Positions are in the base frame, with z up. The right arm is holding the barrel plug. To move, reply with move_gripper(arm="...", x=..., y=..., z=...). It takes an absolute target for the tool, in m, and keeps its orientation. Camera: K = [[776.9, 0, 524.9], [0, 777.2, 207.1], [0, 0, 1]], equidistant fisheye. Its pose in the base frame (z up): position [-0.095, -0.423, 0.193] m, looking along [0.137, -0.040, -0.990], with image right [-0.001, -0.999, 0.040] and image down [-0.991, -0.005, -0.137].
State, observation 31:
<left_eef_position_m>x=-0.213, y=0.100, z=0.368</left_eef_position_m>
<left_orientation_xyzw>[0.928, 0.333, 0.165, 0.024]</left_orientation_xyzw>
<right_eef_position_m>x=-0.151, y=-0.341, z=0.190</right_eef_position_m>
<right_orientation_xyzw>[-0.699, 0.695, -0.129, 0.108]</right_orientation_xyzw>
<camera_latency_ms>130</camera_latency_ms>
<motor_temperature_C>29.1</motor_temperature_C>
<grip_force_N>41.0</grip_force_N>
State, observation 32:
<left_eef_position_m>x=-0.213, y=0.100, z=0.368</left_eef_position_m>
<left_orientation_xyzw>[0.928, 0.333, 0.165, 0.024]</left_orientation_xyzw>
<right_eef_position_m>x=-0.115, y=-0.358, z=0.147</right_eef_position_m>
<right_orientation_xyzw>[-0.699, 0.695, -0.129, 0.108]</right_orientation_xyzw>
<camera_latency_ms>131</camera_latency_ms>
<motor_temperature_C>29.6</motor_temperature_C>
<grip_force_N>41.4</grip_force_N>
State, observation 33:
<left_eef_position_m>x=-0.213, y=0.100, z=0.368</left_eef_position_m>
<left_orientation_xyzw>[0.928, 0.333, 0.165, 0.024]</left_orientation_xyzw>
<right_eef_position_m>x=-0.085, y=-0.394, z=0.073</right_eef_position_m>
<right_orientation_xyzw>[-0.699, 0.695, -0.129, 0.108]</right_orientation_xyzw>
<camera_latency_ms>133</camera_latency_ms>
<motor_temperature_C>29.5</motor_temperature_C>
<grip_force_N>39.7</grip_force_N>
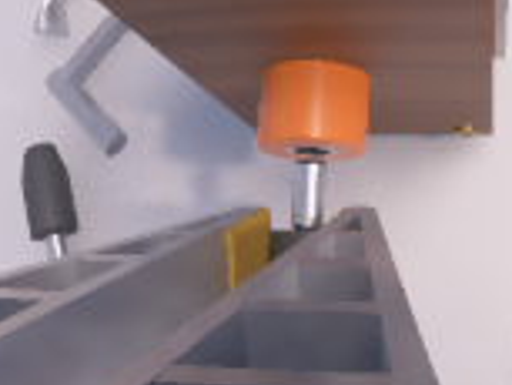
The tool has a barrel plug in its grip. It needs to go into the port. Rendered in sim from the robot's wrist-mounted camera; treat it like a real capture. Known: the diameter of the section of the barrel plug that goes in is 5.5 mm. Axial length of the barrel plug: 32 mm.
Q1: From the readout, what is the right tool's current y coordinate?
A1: -0.394 m
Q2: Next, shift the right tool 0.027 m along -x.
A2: move_gripper(arm="right", x=-0.112, y=-0.394, z=0.073)
